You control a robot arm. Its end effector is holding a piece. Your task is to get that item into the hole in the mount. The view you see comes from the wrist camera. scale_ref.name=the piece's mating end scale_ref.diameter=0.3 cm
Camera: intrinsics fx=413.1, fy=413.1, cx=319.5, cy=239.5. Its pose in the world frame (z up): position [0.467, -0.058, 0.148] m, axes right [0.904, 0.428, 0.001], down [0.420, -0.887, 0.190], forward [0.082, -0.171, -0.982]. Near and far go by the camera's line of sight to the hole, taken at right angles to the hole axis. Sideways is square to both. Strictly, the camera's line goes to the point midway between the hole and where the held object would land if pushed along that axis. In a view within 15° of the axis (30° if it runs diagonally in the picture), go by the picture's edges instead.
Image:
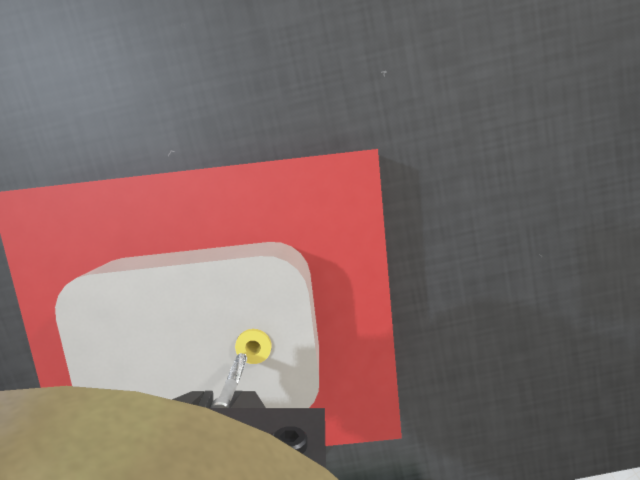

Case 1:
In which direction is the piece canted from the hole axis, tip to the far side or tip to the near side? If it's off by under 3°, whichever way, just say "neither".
neither
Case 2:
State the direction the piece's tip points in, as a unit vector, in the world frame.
[0.00, 0.00, -1.00]
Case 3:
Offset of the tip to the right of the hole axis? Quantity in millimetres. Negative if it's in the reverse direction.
-1.8
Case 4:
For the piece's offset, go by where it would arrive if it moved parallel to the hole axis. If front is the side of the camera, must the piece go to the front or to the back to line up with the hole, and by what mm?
To the front, 3.0 mm.
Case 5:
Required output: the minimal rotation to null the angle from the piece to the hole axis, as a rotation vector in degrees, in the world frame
[0, 0, 0]
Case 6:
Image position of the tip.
(241, 358)
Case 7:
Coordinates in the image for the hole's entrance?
(253, 347)
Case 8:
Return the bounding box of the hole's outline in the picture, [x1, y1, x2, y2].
[245, 340, 260, 354]
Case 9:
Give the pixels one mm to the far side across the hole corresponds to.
3.5
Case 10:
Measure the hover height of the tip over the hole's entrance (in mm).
1.7
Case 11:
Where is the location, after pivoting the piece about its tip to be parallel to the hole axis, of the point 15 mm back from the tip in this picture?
(229, 389)
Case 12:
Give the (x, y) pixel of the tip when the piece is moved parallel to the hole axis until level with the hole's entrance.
(242, 355)
